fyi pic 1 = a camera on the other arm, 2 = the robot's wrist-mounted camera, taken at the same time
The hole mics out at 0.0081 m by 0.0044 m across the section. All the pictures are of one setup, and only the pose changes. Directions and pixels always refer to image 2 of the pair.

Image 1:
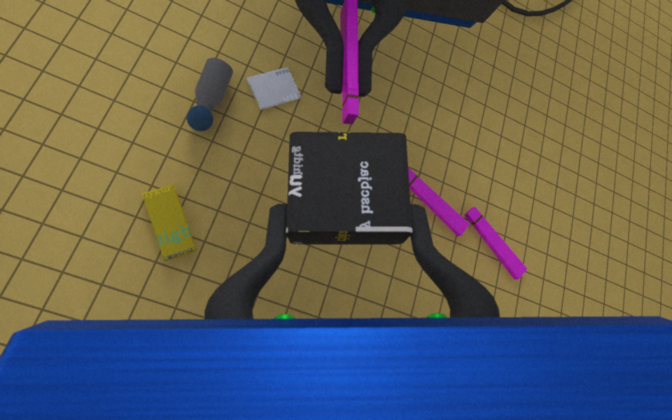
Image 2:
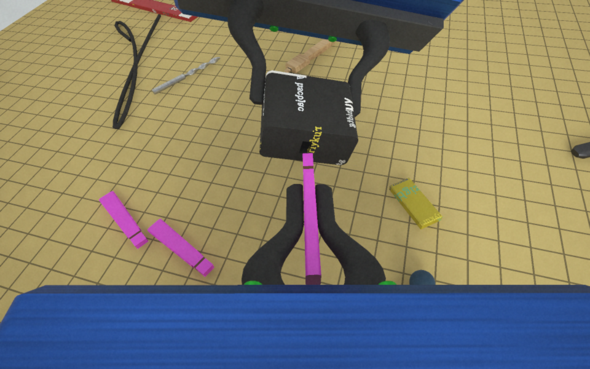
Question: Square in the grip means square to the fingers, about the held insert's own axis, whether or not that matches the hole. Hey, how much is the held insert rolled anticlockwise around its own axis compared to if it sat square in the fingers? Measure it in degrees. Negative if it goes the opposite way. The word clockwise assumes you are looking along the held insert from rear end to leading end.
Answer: 2.9
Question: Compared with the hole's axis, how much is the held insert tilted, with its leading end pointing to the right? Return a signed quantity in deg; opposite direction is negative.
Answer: 0.1
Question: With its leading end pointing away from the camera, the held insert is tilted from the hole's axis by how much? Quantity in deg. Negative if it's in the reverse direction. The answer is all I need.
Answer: 0.1
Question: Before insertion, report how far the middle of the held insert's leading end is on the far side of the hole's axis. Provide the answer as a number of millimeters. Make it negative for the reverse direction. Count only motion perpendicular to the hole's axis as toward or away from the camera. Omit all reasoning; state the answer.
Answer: -4
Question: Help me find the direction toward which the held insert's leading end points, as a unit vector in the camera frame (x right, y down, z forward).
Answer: [-0.02, -0.82, 0.57]

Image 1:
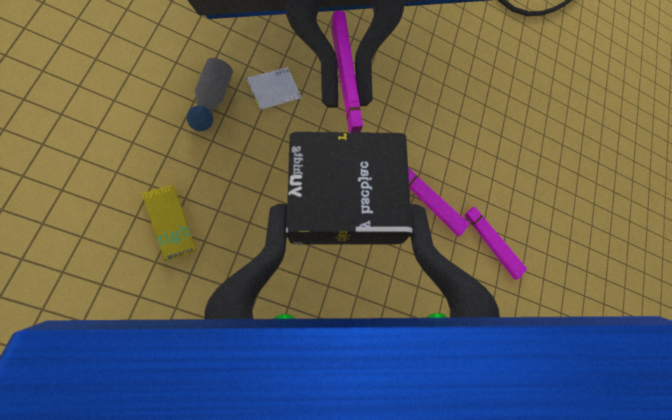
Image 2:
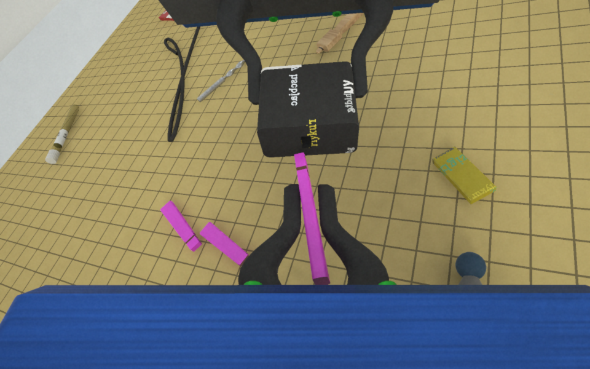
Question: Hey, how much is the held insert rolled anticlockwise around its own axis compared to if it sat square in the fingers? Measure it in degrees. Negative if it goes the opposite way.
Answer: 12.4
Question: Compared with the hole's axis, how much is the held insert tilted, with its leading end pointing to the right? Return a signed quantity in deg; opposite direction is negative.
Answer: -7.4
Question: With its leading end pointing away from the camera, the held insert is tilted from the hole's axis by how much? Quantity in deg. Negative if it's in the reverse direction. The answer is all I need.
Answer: 0.7
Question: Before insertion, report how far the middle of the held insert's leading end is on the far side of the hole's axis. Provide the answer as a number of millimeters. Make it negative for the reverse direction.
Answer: 2
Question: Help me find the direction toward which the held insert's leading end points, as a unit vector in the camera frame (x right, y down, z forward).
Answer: [-0.14, -0.84, 0.52]

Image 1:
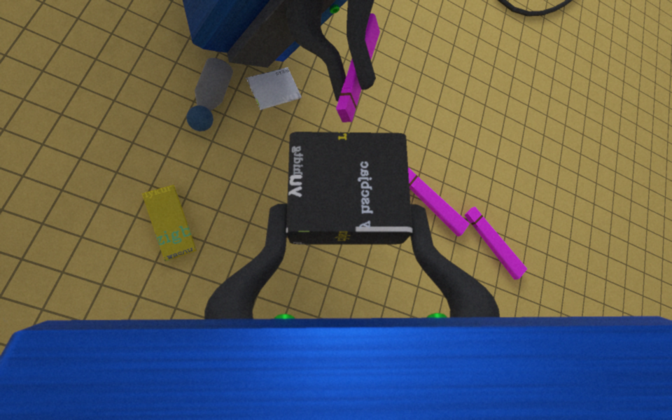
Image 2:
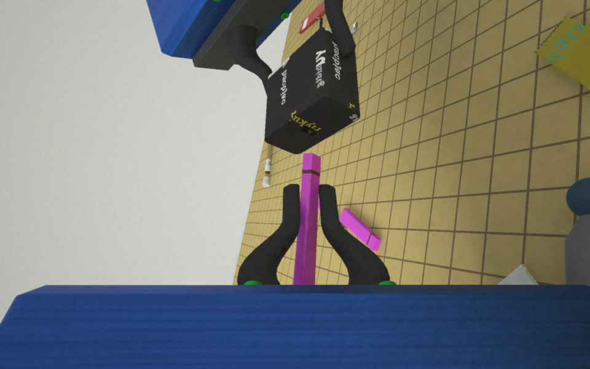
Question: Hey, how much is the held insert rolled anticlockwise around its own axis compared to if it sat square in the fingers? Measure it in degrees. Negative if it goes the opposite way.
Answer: 30.7
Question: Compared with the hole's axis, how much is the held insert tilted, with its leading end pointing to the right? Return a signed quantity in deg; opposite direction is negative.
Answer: 3.8
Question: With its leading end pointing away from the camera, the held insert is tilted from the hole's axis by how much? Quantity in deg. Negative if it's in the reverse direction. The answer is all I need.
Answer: -16.5
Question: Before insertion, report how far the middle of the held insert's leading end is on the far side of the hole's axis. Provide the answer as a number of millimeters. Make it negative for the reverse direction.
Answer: -1
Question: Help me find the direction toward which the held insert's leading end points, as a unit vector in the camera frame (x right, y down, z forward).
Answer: [0.07, -0.99, 0.15]

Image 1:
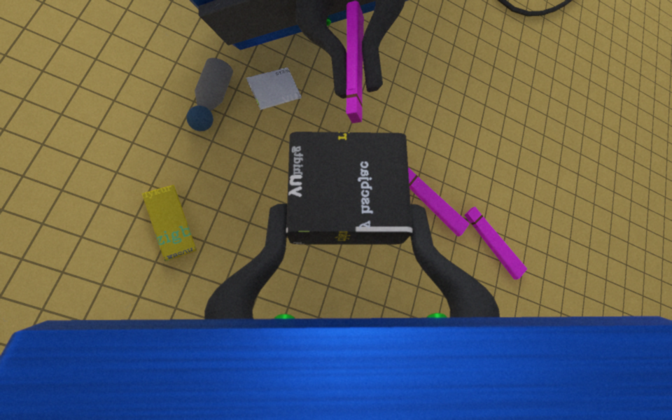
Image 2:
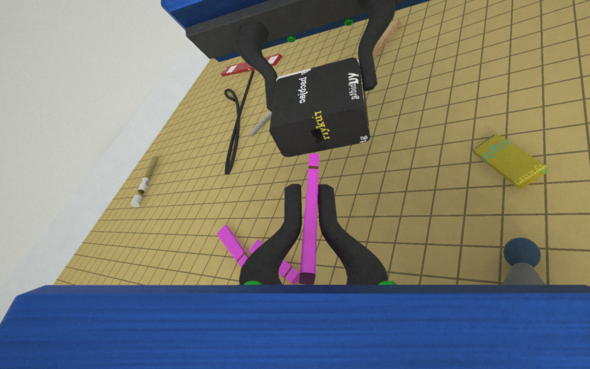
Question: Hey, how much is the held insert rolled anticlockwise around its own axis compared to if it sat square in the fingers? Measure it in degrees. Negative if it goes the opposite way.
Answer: -0.1
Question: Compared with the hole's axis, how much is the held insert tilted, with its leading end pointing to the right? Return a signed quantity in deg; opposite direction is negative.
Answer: 1.4
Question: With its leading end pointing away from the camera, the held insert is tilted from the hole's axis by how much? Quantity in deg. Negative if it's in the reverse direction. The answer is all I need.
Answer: -1.6
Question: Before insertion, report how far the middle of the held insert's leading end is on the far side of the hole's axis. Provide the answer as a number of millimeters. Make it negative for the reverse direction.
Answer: 2
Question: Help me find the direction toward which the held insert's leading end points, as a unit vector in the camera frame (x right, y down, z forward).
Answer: [0.07, -0.80, 0.59]

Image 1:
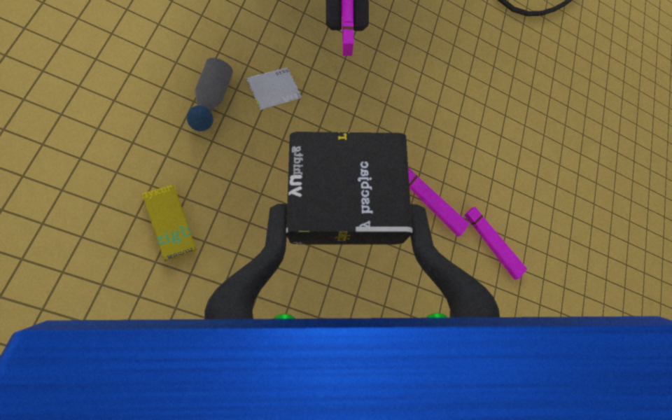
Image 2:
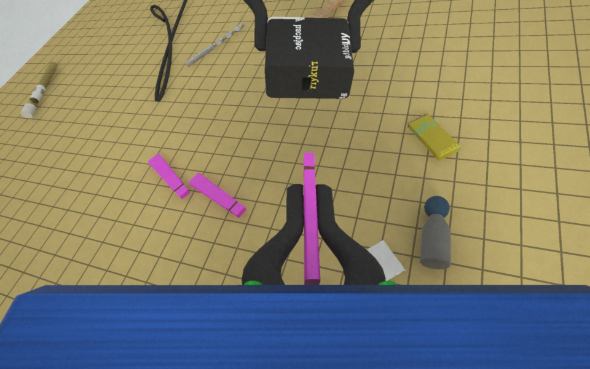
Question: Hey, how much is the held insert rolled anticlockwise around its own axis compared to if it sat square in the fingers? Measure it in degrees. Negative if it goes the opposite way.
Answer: 0.0
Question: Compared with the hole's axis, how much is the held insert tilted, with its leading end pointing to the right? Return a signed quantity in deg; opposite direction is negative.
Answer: 0.0
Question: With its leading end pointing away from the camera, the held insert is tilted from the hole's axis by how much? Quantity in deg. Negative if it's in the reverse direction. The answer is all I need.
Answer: 0.0
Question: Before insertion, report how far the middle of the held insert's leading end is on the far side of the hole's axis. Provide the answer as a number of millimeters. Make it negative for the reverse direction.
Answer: 0
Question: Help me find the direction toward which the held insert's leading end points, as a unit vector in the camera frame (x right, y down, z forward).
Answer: [-0.01, -0.86, 0.51]

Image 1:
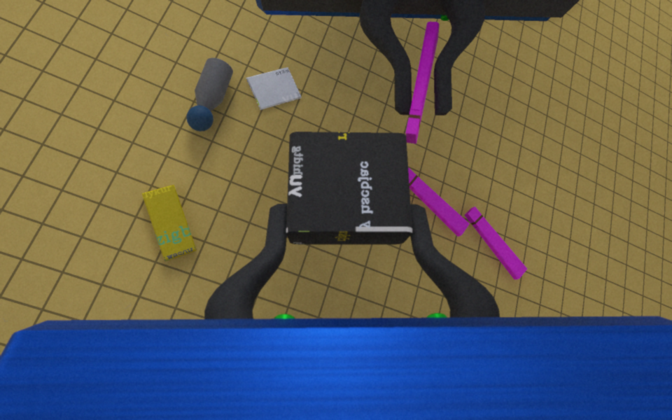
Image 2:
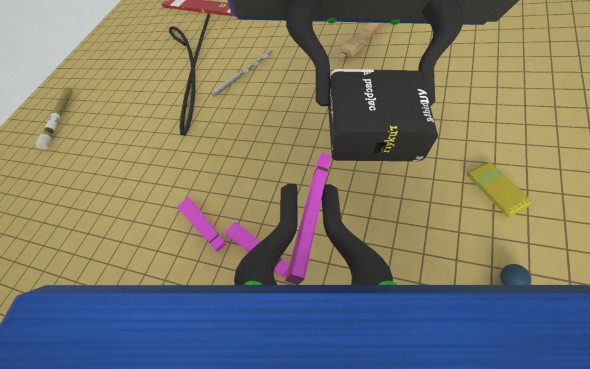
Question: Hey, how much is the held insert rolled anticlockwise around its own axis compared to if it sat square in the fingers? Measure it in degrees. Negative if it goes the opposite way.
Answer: -12.3
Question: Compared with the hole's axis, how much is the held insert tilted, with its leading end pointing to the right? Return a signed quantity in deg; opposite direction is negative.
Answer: 13.3
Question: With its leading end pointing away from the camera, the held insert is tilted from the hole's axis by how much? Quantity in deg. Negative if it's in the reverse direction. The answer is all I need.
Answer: 3.1
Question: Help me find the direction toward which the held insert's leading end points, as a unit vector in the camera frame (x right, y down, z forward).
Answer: [0.23, -0.83, 0.51]
